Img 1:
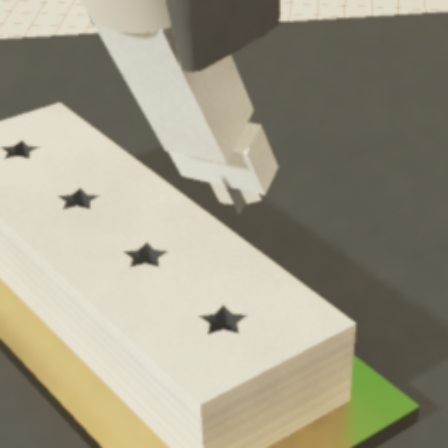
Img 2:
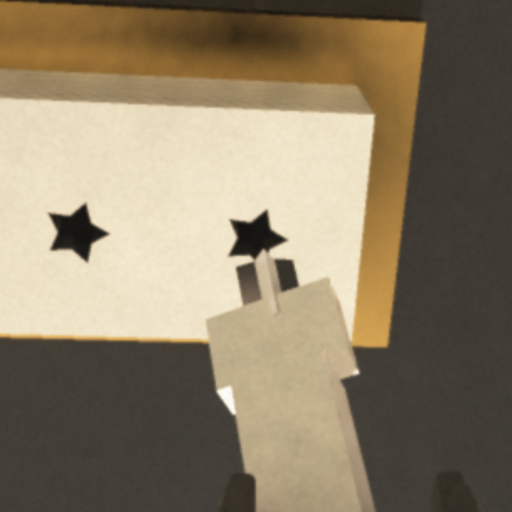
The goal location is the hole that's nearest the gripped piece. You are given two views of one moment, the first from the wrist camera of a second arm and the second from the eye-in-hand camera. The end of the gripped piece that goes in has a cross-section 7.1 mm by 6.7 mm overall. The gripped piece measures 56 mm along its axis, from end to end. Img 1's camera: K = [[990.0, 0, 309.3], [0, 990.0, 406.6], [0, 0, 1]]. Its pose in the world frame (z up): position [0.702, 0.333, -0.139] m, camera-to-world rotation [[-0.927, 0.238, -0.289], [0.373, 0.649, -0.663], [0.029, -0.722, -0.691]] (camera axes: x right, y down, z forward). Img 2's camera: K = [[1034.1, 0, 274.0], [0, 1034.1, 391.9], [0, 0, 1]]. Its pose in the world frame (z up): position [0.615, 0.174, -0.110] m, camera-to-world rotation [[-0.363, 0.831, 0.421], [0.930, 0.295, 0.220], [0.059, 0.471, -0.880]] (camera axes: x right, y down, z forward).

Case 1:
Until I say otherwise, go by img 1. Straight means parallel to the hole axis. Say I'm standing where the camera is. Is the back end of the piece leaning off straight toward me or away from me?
Toward
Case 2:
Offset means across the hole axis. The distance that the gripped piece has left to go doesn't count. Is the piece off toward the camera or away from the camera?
away from the camera
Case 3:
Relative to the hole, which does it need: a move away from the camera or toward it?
toward
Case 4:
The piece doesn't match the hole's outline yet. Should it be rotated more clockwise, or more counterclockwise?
It should be rotated more clockwise.
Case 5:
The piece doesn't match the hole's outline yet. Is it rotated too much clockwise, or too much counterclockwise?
It's rotated too much counterclockwise.
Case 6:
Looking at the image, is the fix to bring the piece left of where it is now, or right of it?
The fix is to bring it left.
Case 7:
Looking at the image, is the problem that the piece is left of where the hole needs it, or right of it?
It's right of it.
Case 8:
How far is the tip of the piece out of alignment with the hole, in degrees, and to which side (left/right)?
15.9 degrees, right
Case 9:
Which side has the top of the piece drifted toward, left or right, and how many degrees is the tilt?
Left, 15.9°
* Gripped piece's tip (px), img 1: (241, 195)
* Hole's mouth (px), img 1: (223, 320)
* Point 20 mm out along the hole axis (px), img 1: (219, 227)
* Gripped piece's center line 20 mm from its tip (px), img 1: (203, 118)
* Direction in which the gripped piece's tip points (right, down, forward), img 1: [0.22, 0.38, 0.90]
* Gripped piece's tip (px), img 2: (264, 268)
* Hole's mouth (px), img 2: (255, 238)
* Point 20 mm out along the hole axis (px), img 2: (262, 292)
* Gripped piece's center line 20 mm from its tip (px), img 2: (292, 401)
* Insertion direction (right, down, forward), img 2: [-0.06, -0.47, 0.88]
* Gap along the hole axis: 24.2 mm
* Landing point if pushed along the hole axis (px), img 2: (255, 206)
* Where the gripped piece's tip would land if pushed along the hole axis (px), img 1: (244, 310)
